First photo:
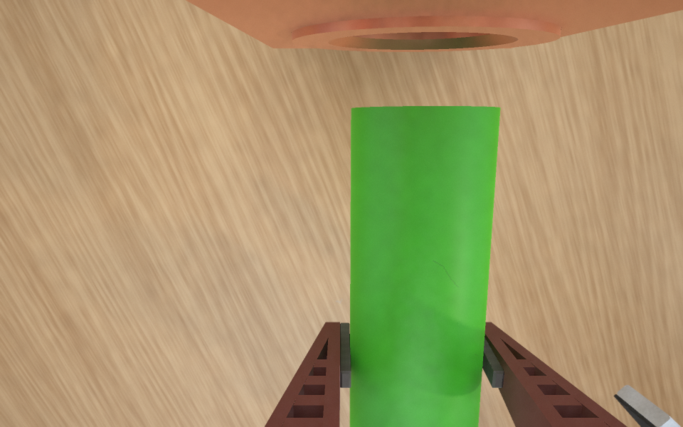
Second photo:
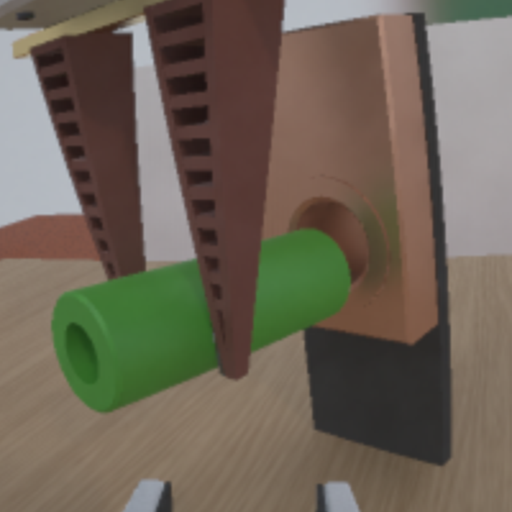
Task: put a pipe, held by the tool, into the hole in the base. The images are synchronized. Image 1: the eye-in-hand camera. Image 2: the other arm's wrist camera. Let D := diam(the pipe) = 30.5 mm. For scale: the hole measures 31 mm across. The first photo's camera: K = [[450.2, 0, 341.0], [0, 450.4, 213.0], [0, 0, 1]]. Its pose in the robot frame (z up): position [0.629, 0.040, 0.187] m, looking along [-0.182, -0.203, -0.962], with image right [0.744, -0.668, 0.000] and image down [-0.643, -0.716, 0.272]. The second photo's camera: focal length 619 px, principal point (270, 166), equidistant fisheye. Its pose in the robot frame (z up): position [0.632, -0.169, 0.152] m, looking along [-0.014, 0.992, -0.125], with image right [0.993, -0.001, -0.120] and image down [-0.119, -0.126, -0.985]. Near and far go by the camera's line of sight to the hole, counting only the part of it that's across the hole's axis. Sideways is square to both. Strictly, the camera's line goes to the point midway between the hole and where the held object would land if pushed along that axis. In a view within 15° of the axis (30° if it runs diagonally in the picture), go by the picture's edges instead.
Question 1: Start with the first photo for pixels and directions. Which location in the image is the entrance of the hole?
(419, 42)
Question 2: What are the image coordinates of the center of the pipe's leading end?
(423, 108)
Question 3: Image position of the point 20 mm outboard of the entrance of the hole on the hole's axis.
(415, 148)
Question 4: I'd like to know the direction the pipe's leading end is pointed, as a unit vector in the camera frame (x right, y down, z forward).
[0.00, -0.98, -0.20]
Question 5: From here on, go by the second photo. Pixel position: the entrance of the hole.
(327, 246)
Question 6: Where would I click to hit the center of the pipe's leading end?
(312, 274)
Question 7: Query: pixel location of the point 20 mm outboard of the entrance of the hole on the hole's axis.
(289, 263)
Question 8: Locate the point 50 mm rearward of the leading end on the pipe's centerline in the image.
(197, 315)
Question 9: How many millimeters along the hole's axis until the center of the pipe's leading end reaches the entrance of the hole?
12 mm
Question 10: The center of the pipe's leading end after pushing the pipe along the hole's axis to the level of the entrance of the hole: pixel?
(334, 263)
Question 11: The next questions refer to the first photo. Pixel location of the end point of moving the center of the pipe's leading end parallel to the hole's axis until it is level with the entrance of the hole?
(426, 45)
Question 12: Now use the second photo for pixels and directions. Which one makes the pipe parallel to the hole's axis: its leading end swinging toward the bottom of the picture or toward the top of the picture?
up
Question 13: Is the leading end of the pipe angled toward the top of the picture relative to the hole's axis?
no
